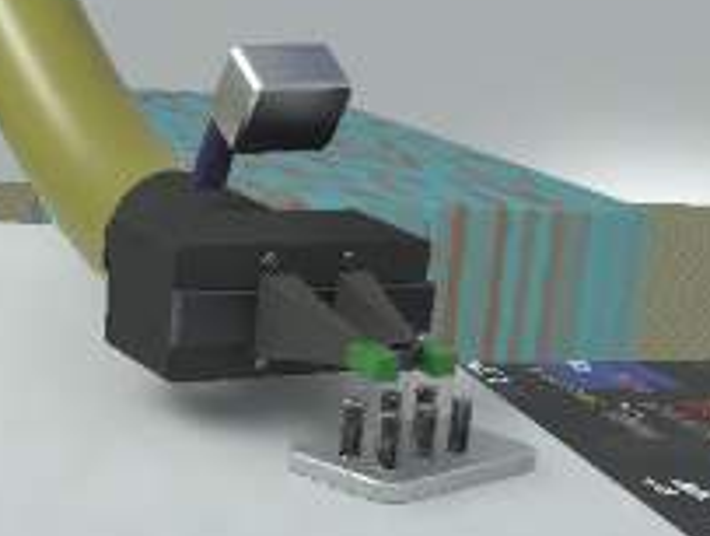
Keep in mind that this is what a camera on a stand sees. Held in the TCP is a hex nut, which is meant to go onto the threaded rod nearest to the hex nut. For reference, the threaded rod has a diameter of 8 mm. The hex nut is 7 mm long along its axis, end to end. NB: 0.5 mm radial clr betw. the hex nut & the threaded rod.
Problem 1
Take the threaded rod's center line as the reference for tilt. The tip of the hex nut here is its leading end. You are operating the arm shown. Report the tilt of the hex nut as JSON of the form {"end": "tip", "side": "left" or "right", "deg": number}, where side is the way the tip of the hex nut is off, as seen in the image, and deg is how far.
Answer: {"end": "tip", "side": "right", "deg": 13}
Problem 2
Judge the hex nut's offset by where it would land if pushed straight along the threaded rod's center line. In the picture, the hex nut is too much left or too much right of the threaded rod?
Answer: Too much right
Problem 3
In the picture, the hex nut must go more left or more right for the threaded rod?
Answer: More left
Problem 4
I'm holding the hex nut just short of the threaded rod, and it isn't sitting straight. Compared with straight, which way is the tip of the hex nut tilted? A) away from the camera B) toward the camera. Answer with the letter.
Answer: A
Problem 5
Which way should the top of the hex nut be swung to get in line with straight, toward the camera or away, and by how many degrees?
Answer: Away from the camera, 9°
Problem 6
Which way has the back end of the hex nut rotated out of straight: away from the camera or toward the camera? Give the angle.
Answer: Toward the camera, 9°
